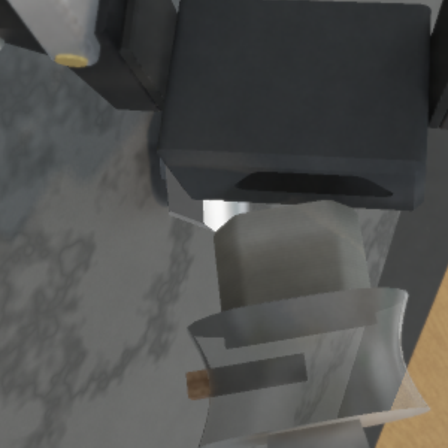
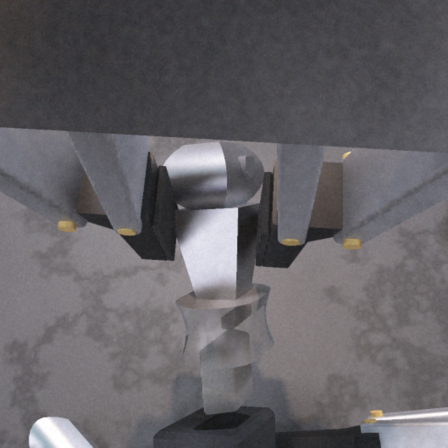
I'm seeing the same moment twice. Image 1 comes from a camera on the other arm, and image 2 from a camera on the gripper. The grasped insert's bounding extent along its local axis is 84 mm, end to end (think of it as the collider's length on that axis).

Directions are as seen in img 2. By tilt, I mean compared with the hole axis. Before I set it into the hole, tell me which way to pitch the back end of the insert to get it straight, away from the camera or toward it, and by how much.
Away from the camera by 13°
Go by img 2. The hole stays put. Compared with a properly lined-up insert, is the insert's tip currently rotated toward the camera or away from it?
The tip is rotated 13° away from the camera.
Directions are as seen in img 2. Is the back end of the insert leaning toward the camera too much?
Yes
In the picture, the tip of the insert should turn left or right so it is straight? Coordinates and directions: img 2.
left
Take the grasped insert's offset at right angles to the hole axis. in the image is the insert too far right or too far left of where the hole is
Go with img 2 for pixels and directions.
too far right
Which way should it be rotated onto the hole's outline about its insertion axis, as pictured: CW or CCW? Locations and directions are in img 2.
CCW
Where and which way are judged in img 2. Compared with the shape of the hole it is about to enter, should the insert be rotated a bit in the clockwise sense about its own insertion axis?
No
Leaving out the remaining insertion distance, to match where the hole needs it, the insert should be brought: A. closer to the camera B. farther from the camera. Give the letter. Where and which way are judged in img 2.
A
